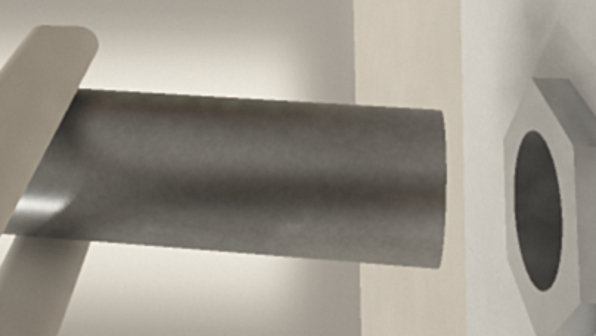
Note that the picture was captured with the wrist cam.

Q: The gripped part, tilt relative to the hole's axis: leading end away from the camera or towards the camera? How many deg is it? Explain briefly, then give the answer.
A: If it were straight, the gripped part would be seen about 79° from end-on
It's seen about 85° from end-on
Its rear end leans 85 - 79 = 6° away from the camera, so its leading end points towards the camera
So: Towards, 6°
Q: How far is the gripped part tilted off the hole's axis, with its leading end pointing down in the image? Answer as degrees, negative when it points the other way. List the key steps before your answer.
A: Leading end at x=438, y=187
50 mm back along its center line: x=81, y=162
If it were straight, that would be at x=68, y=178
The difference has a component of 17.2 px up in the image
At about 7.51 px/mm, that's 17.2 / 7.51 = 2.3 mm
Its rear end leans asin(2.3 / 50) = 3° that way, so its leading end points down in the image
So: 3
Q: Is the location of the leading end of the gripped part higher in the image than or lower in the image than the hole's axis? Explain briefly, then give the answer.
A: Leading end at x=438, y=187, hole at x=535, y=208
Gap along the axis ≈ 13.7 mm
Pushed straight in, it lands at x=539, y=189
Its miss has a component of 18.9 px up in the image
Scale that way ≈ 7.67 px/mm
Offset = 18.9 / 7.67 = 2.5 mm
So: Higher
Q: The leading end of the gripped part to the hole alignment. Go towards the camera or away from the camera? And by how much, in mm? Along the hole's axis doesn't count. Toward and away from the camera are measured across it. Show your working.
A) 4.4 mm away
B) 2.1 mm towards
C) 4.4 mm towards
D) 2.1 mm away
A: Leading end at x=438, y=187, hole at x=535, y=208
Gap along the axis ≈ 13.7 mm
Pushed straight in, it lands at x=539, y=189
Its miss has a component of 4.9 px towards the camera
Scale that way ≈ 2.28 px/mm
Offset = 4.9 / 2.28 = 2.1 mm
So: D
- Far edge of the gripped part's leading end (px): x=432, y=188
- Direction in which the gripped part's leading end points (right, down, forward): [0.99, 0.04, -0.10]
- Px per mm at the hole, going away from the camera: 2.3
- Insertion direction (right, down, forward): [1.00, 0.03, 0.01]
